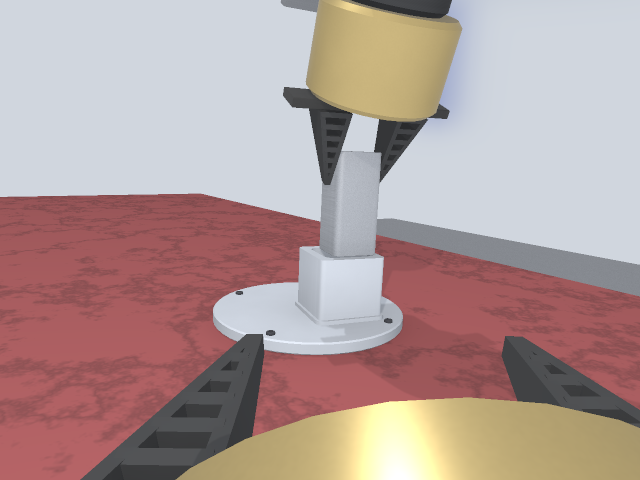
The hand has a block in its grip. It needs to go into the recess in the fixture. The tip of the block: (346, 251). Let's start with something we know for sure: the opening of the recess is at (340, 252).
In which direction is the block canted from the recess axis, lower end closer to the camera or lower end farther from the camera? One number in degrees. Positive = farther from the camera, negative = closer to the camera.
0
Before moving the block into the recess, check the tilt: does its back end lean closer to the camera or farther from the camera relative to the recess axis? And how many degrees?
0°
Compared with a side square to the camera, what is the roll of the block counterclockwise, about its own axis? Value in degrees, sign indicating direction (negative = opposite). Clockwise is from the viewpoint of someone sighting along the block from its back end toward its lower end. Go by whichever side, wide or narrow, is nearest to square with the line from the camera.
25
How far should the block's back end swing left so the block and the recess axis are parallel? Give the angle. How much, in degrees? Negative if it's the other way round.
0
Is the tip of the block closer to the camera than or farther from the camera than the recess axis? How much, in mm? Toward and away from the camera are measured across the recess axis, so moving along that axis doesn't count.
Hard to tell from this view: probably between 0.0 mm and 15.0 mm farther. A closer look or another angle would help.
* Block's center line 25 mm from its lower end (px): (348, 216)
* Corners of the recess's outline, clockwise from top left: (309, 248), (351, 246), (373, 256), (327, 258)
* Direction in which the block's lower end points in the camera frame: [-0.04, 0.98, 0.18]
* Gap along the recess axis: 0.3 mm
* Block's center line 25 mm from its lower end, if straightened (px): (348, 216)
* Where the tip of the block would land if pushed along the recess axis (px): (346, 251)
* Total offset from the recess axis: 5.1 mm
